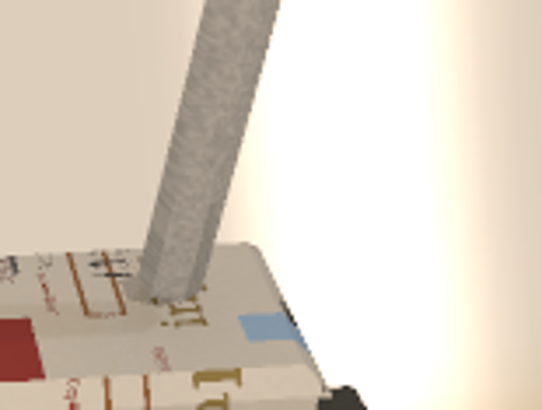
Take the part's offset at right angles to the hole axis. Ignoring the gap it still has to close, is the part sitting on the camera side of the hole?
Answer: Yes
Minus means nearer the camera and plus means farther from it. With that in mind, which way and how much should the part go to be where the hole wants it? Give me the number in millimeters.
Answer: +4.5 mm
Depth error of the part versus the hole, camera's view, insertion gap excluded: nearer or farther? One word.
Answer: nearer
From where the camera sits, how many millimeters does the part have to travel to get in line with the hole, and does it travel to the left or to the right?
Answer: 1.2 mm, to the left
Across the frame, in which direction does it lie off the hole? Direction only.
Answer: right
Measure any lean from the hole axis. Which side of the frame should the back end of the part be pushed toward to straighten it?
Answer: Left
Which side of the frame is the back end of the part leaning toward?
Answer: Right
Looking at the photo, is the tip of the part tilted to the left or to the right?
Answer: To the left.
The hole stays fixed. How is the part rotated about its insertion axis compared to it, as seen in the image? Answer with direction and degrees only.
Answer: counterclockwise 15 degrees
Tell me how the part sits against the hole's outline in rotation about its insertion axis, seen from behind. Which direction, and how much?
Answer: Counterclockwise, 15 degrees
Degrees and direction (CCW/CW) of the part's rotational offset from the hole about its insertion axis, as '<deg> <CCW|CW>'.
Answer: 15 CCW
